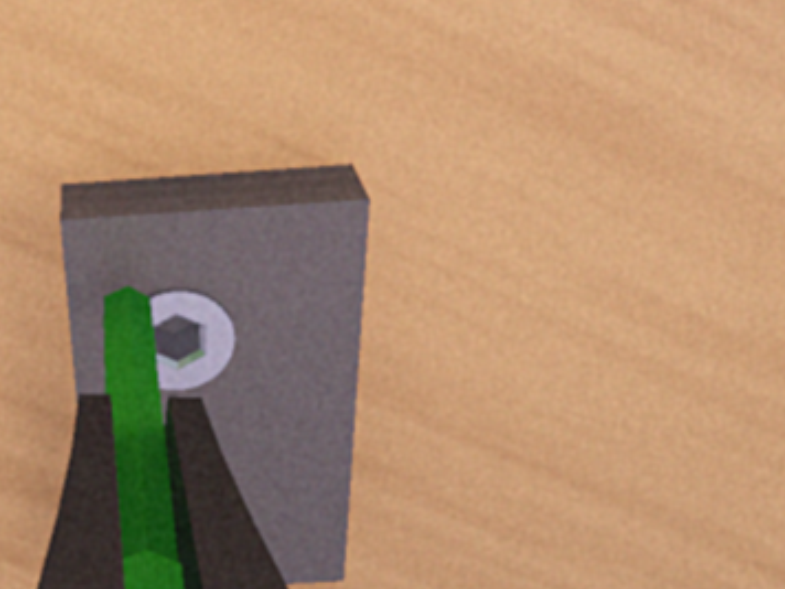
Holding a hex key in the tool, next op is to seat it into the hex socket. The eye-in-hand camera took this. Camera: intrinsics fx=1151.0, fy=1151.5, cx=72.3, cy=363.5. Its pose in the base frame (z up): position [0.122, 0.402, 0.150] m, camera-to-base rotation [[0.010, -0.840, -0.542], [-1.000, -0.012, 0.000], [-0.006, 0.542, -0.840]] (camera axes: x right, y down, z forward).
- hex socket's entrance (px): (176, 342)
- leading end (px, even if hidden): (126, 306)
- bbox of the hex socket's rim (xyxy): [152, 320, 200, 363]
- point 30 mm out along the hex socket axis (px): (194, 475)
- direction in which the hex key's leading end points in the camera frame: [0.01, -0.54, 0.84]
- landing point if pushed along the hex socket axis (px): (125, 298)
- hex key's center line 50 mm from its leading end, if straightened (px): (143, 561)
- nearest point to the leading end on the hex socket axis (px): (178, 351)
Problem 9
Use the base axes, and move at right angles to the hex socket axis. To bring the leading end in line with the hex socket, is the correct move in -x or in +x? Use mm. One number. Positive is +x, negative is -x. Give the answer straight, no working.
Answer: -7.0
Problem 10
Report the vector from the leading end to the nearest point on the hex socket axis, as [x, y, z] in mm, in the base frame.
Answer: [-7.0, -7.4, 0.0]
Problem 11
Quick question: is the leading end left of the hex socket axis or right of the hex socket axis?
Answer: left
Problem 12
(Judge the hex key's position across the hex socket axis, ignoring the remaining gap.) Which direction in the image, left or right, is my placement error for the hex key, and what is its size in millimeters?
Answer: Left, 6.4 mm
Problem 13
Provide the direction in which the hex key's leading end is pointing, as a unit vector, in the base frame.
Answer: [0.00, 0.00, -1.00]
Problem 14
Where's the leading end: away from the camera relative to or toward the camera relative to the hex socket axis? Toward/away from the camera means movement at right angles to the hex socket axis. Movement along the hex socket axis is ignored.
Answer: toward
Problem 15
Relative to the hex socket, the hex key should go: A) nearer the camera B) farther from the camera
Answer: B
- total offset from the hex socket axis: 10.2 mm
